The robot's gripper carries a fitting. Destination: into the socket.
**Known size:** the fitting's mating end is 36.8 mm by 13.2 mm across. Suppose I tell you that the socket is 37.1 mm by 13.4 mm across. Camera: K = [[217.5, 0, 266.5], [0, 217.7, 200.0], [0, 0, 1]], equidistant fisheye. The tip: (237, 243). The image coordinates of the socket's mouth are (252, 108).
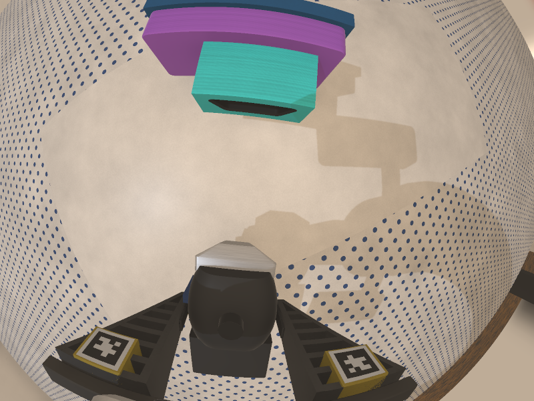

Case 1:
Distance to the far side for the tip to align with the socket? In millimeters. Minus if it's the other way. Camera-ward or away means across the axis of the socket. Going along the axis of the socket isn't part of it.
0.1
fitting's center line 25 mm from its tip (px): (233, 290)
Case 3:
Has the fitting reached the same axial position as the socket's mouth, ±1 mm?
no
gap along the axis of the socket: 62.2 mm
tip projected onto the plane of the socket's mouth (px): (252, 108)
